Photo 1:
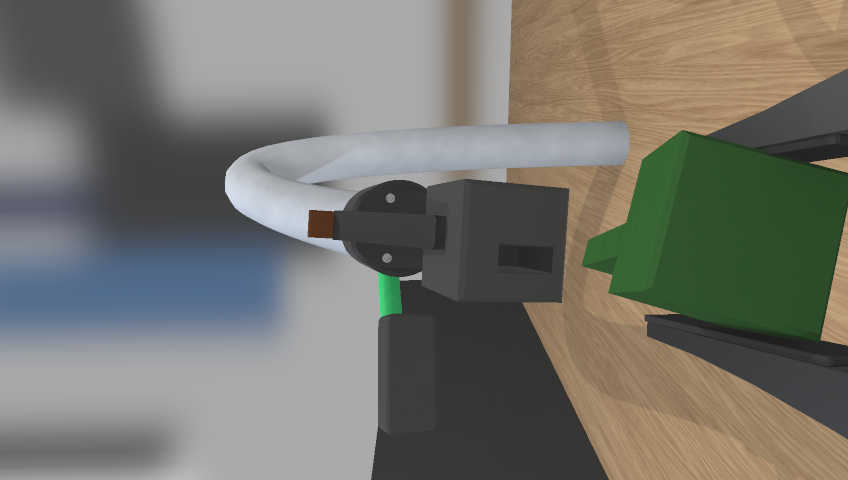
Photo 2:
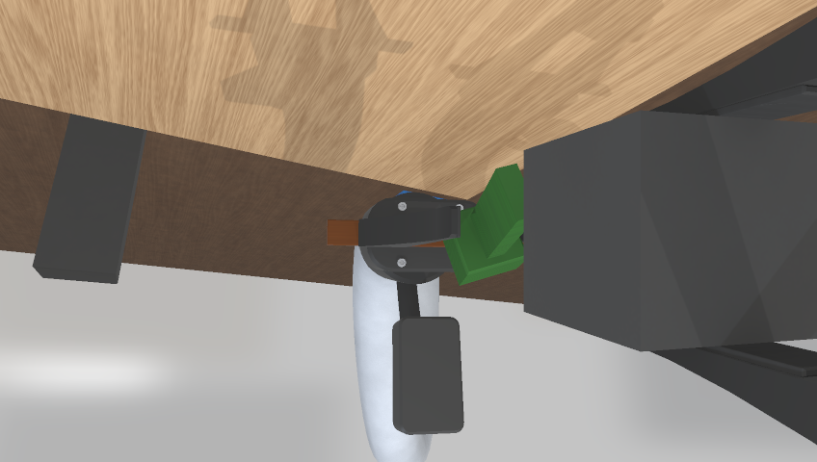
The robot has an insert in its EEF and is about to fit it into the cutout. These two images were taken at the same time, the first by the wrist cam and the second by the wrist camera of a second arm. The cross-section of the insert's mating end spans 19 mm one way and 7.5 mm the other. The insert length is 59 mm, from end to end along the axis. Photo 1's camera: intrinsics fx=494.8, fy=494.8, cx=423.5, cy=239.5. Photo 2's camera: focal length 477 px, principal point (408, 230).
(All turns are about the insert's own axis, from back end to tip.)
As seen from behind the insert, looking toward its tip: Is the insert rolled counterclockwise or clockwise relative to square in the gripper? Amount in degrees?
15° clockwise

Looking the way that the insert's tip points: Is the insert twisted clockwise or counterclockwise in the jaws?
Clockwise

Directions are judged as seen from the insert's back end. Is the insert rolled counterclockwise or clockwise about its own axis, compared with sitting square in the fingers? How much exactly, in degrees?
15° clockwise

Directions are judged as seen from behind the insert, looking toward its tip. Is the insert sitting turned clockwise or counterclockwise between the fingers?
Clockwise
